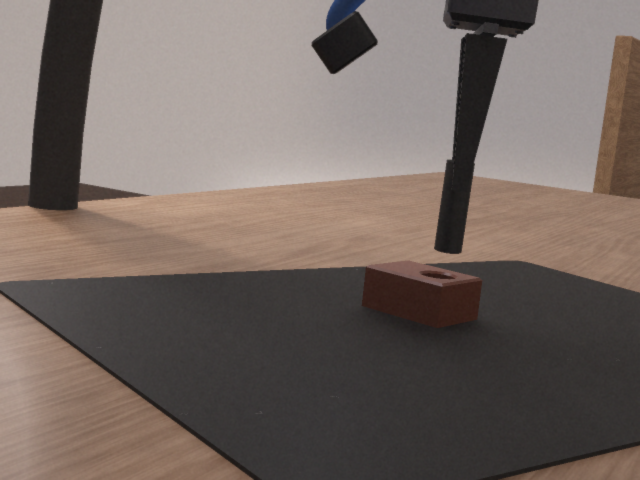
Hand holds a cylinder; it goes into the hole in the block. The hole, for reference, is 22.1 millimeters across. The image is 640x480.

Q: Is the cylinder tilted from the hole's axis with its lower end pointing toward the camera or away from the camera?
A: Away
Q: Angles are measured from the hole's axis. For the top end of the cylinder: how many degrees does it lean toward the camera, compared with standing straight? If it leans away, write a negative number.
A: +4°
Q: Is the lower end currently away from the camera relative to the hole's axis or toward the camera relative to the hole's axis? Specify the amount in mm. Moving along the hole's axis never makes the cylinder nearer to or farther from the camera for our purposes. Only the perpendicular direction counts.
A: Can't tell exactly from this view: somewhere between 15.0 mm toward and 0.0 mm. I'd look again from closer, or from another side.
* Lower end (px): [447, 250]
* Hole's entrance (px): [438, 274]
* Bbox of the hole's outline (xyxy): [421, 271, 455, 278]
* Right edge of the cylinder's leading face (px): [461, 252]
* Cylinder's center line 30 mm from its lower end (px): [454, 203]
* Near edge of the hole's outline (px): [437, 278]
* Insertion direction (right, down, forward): [-0.10, 0.98, 0.16]
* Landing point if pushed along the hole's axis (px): [444, 276]
